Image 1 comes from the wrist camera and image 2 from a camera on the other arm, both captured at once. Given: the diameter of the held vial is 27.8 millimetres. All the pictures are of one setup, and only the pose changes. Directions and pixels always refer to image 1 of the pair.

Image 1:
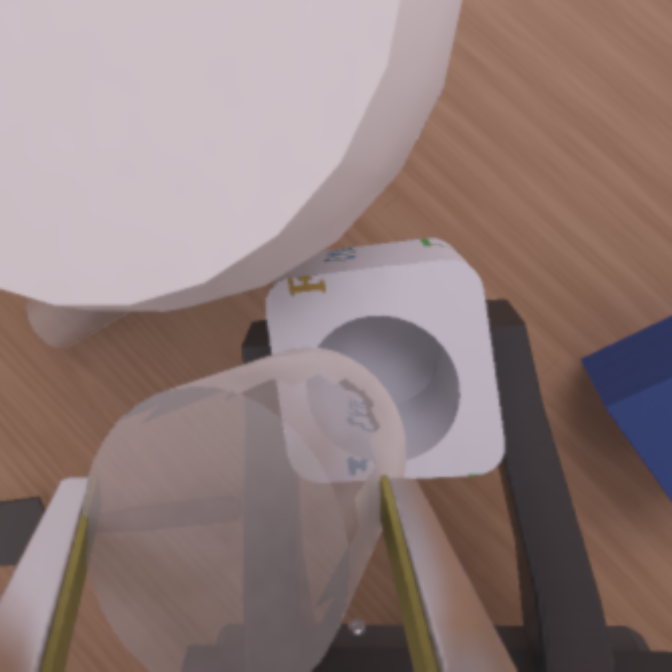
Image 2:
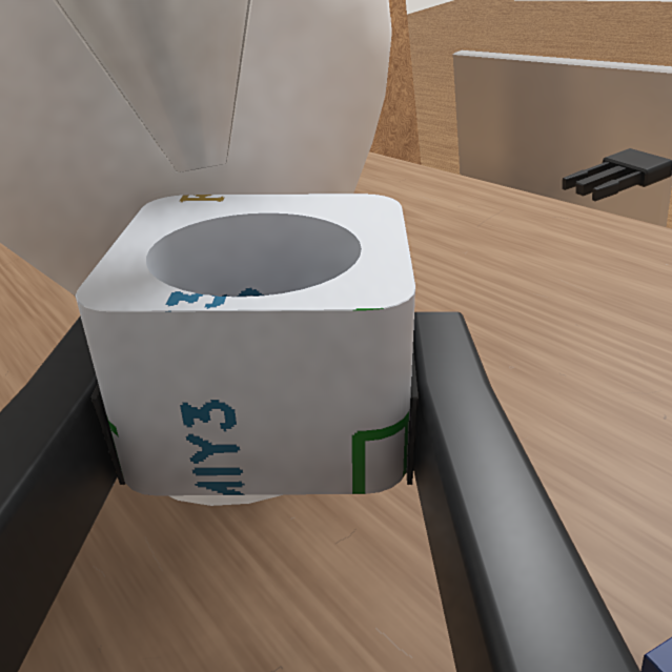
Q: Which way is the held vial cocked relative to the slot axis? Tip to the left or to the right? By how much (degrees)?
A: Right, 11°
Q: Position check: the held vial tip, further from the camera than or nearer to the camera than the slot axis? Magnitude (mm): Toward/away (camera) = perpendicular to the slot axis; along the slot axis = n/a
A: Nearer, 0.4 mm
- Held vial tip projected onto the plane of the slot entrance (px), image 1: (349, 386)

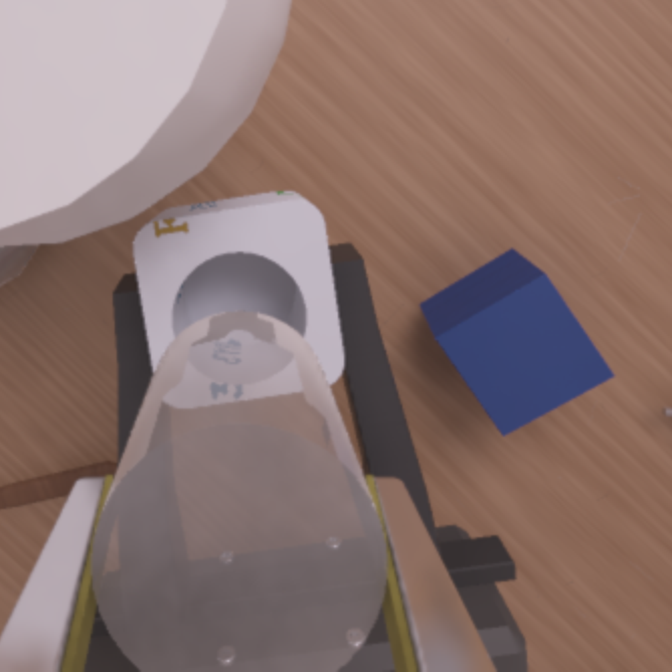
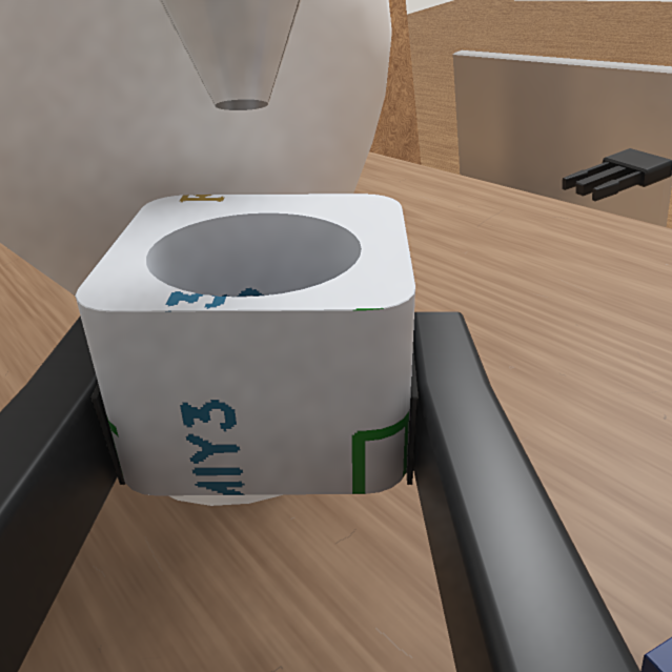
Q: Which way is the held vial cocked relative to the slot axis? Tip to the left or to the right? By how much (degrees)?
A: 0°
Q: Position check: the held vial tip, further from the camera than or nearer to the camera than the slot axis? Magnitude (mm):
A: 0.0 mm
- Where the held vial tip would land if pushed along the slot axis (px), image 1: (239, 318)

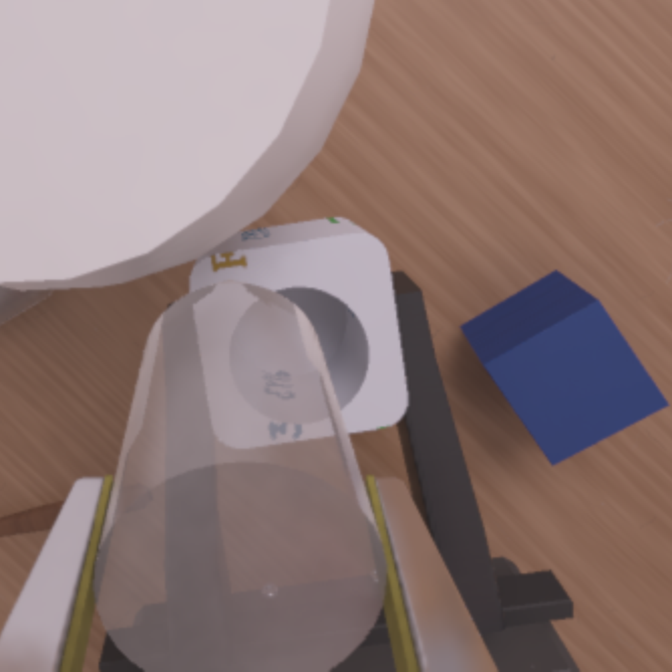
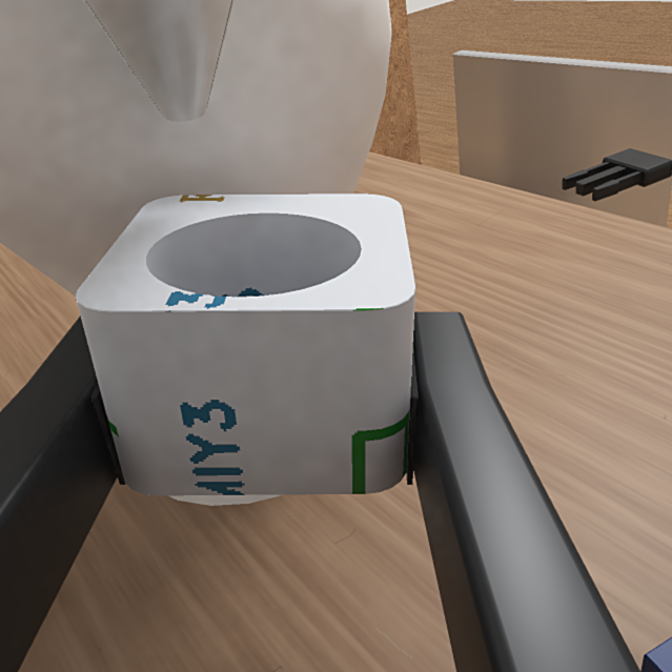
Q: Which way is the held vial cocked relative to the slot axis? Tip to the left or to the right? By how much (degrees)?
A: 0°
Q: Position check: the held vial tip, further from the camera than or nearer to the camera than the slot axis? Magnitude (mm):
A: Nearer, 19.1 mm
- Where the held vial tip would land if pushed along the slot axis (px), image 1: (231, 279)

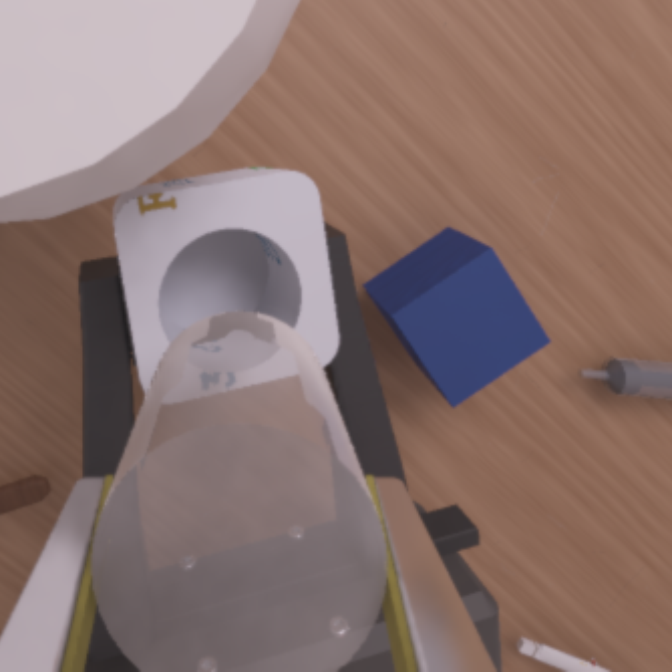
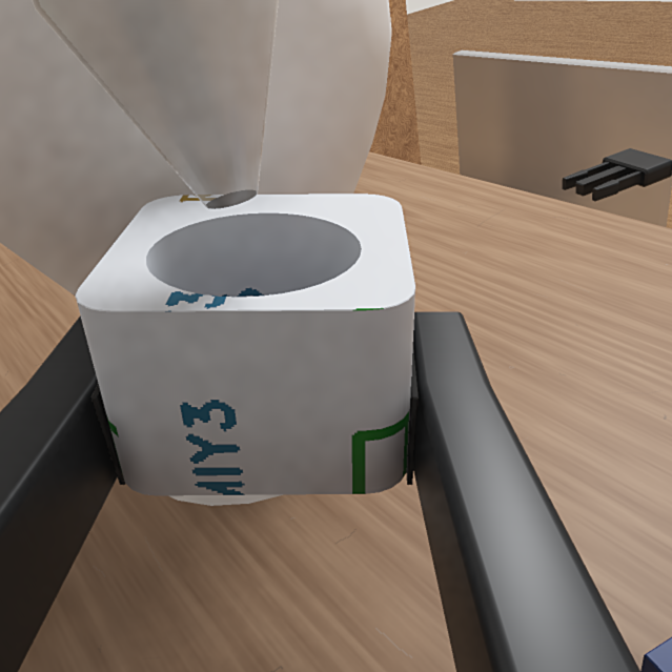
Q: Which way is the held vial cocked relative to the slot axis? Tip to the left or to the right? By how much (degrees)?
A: Right, 12°
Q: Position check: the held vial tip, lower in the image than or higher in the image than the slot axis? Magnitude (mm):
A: Lower, 6.8 mm
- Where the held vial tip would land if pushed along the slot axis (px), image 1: (230, 332)
